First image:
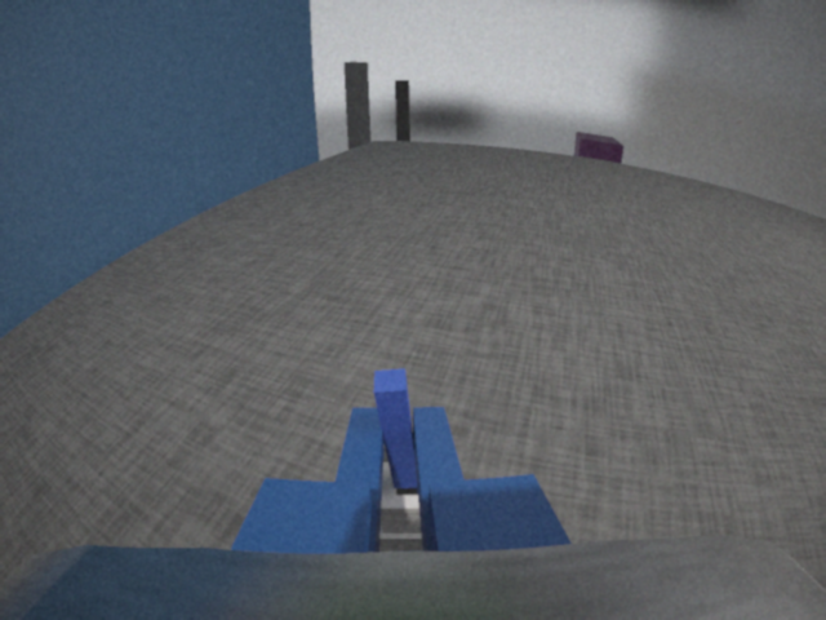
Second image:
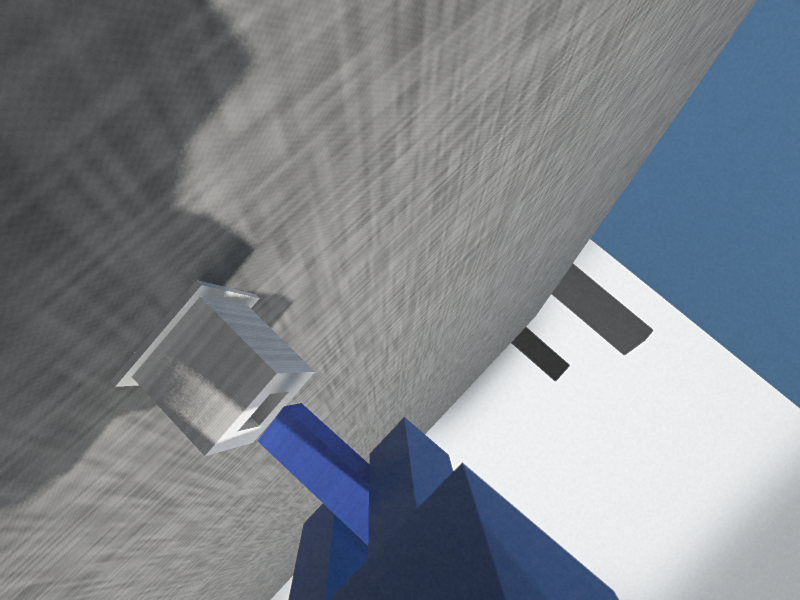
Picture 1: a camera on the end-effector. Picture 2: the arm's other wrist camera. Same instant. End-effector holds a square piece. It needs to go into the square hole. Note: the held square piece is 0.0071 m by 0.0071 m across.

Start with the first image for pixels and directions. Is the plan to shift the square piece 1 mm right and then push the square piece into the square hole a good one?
No. Swing the square piece's back end 3° right, pivoting on its leading end. Twist it 2° clockwise, as seen from its back end. Then make that move, and guide it straight in.

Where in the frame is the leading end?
(405, 478)

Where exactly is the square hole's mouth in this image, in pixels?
(407, 484)

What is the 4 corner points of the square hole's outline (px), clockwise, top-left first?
(394, 473), (420, 473), (421, 495), (394, 495)

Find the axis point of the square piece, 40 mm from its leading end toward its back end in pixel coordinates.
(390, 383)

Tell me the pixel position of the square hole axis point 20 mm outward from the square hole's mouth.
(406, 444)

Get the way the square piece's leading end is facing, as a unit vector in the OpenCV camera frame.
[0.07, 0.83, 0.55]

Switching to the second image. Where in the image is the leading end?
(279, 421)

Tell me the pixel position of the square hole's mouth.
(263, 410)

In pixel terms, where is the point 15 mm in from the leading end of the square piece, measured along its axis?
(347, 484)

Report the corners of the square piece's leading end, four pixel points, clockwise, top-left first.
(283, 406), (301, 402), (276, 435), (257, 441)

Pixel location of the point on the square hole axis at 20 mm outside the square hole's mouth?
(350, 499)

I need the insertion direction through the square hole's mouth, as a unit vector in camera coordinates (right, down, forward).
[-0.72, -0.66, 0.22]

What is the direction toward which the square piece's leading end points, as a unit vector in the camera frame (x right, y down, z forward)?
[-0.75, -0.61, 0.24]

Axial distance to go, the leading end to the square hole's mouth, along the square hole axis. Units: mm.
3 mm

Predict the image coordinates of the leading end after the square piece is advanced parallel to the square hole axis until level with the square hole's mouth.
(267, 408)

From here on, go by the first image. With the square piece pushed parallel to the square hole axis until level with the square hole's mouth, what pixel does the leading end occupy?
(405, 483)
